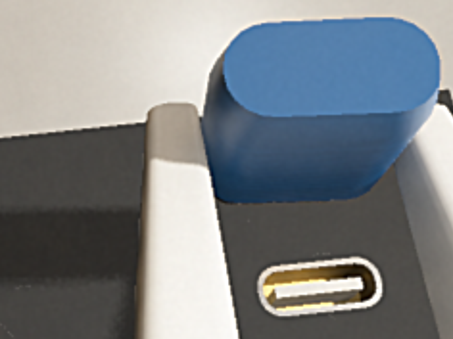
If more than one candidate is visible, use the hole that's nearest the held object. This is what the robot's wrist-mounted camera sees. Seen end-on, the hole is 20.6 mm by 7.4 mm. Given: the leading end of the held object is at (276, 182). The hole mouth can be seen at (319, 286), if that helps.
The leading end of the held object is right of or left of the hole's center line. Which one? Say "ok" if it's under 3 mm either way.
Left
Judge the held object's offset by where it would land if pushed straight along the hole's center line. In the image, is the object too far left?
Yes
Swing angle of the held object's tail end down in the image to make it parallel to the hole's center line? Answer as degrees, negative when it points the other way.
-3
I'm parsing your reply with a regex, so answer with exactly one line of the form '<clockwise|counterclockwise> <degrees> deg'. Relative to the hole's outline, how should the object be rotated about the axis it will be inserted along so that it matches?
counterclockwise 6 deg
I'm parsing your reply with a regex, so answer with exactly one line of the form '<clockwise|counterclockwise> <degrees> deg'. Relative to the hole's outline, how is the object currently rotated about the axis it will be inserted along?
clockwise 6 deg
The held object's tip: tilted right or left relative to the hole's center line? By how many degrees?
Right, 3 degrees
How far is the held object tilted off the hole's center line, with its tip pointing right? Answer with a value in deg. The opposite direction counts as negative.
+3
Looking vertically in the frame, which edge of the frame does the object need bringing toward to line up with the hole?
The bottom edge
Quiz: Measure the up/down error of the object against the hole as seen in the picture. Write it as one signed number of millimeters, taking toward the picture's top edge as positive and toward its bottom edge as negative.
+7.5 mm
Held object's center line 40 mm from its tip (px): (326, 75)
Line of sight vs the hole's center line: 20 degrees
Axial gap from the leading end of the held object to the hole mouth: 34.5 mm
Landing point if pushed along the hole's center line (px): (241, 247)
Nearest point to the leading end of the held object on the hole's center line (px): (374, 228)
